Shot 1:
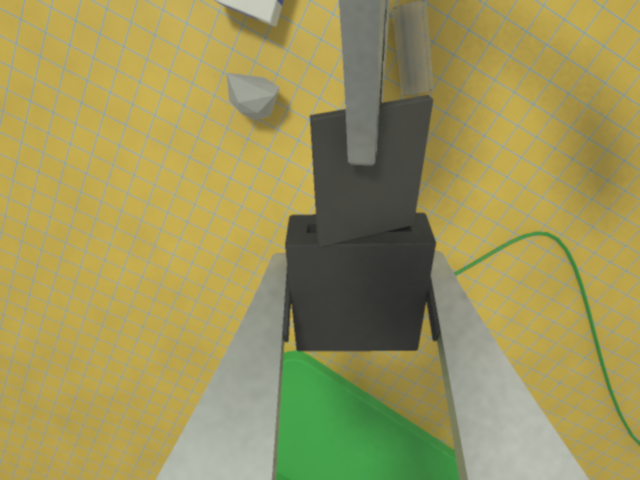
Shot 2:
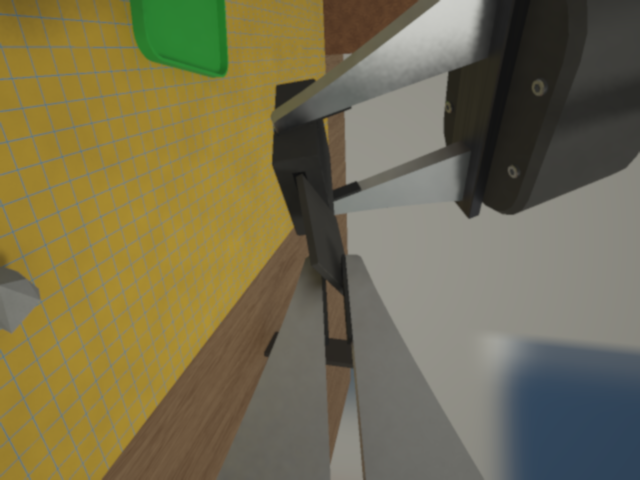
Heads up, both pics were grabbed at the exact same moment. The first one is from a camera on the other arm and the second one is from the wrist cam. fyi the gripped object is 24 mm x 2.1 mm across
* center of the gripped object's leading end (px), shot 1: (366, 233)
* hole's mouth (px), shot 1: (358, 227)
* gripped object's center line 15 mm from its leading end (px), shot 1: (368, 181)
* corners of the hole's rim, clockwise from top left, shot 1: (307, 224), (409, 222), (412, 231), (306, 233)
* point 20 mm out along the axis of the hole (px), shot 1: (360, 153)
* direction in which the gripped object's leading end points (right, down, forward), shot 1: [0.04, 0.73, 0.68]
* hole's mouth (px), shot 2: (306, 201)
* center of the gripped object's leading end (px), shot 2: (317, 198)
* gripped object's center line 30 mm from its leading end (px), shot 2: (333, 278)
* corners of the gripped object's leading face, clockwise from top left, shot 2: (295, 176), (302, 173), (336, 216), (330, 219)
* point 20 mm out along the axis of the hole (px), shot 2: (308, 252)
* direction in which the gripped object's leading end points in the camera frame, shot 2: [-0.15, -0.78, 0.60]
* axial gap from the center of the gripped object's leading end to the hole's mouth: 0.9 mm
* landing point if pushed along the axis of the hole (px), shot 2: (317, 196)
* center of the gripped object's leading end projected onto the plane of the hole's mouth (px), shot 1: (366, 236)
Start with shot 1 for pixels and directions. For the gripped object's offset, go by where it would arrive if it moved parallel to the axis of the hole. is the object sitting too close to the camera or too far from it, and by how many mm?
too close to the camera, 3.5 mm
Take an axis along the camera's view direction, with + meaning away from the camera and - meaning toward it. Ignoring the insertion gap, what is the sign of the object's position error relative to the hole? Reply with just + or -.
-
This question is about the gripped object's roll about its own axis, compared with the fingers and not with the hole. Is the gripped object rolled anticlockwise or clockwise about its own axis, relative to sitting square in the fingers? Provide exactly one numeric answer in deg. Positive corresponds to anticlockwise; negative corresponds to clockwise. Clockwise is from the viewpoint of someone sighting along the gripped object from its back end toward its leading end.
27
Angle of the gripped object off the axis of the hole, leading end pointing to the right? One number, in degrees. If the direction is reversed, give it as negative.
0
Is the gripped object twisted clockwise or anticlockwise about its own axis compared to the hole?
anticlockwise
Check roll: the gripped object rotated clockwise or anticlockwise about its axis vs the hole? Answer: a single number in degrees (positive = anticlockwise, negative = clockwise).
17
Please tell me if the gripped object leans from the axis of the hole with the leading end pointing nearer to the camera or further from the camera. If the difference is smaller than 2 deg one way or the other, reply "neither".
further
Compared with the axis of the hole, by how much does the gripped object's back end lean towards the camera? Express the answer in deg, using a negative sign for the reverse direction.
7
